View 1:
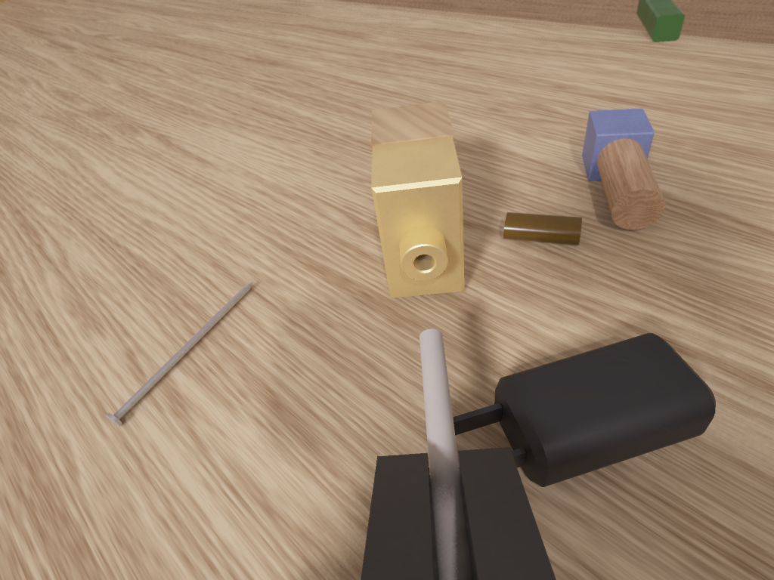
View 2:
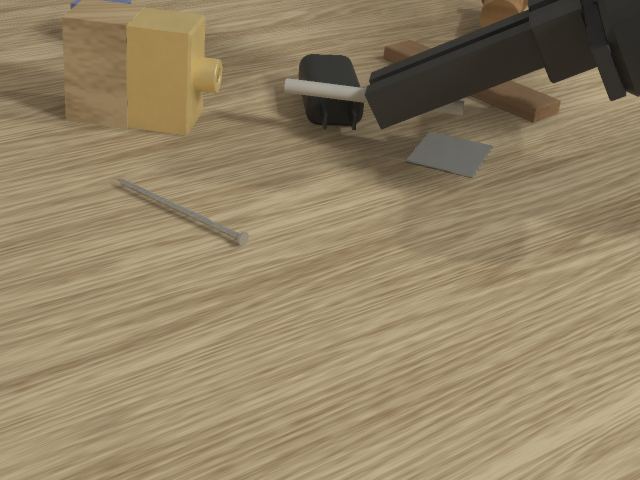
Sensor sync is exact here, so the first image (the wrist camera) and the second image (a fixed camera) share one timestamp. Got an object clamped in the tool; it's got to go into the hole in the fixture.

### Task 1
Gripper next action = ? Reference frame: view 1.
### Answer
It's lined up and straight, so push it straight in.
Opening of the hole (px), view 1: [424, 263]
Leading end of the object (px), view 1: [431, 336]
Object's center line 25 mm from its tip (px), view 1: [439, 422]
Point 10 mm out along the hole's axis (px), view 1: [426, 286]
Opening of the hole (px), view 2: [218, 76]
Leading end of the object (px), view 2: [285, 85]
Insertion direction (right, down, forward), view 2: [-0.99, -0.14, 0.09]
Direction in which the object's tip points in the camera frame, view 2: [-0.99, -0.14, 0.09]
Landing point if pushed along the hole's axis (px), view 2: [218, 76]
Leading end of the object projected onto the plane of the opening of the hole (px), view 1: [423, 263]
